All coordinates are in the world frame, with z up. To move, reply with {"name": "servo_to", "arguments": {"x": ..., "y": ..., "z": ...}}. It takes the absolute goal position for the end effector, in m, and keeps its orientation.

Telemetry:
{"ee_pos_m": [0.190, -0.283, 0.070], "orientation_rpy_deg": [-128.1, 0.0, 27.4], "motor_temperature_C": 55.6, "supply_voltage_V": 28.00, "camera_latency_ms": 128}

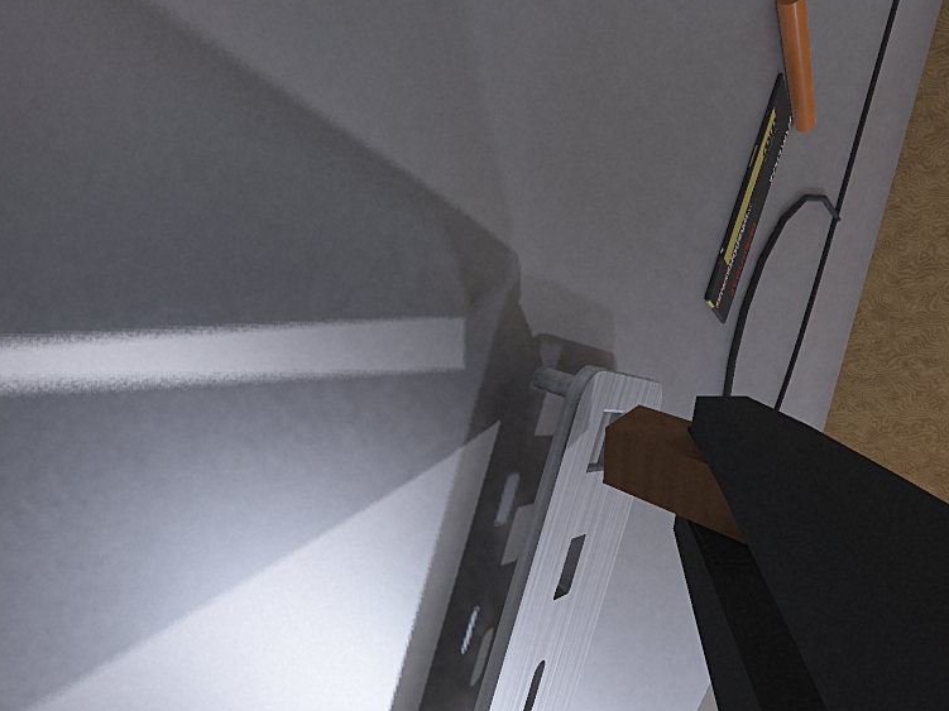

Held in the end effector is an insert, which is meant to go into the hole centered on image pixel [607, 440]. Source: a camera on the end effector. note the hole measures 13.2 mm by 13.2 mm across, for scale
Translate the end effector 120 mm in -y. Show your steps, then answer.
Now at [0.190, -0.283, 0.070]
Move by [0.000, -0.120, 0.000]
x: 0.190 + 0.000 = 0.190
y: -0.283 - 0.120 = -0.403
z: 0.070 + 0.000 = 0.070
Final answer: {"name": "servo_to", "arguments": {"x": 0.190, "y": -0.403, "z": 0.070}}
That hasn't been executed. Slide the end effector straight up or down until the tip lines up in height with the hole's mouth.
{"name": "servo_to", "arguments": {"x": 0.190, "y": -0.283, "z": 0.061}}
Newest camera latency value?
128 ms
